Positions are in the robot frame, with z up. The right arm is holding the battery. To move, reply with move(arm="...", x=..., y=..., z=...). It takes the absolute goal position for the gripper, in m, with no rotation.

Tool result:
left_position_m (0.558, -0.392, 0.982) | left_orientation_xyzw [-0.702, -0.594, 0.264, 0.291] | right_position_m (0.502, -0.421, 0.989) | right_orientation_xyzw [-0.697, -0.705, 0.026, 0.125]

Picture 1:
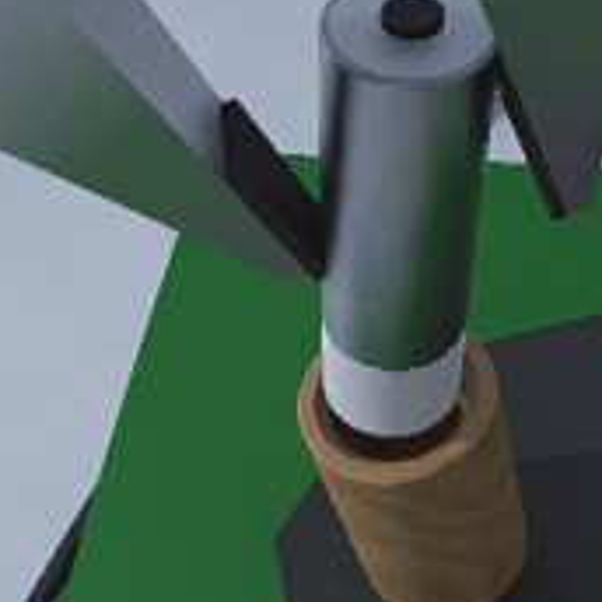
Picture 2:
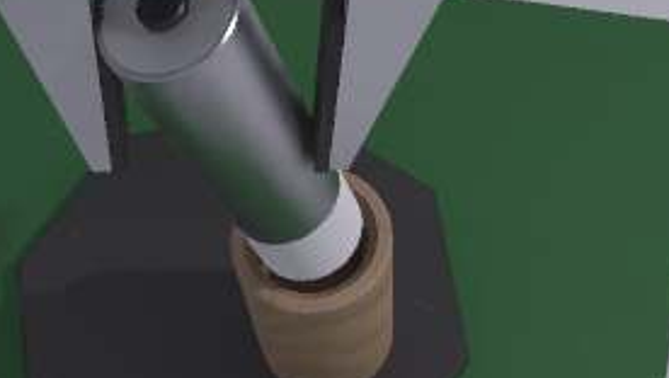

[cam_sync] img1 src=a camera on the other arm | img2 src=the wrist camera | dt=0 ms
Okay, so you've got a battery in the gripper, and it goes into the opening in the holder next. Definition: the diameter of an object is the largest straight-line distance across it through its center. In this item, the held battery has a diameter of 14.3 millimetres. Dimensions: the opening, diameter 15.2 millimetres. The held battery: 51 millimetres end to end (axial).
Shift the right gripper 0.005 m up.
move(arm="right", x=0.502, y=-0.421, z=0.994)
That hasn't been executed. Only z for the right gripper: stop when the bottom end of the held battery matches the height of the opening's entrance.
move(arm="right", x=0.502, y=-0.421, z=0.987)
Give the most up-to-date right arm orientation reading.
[-0.697, -0.705, 0.026, 0.125]
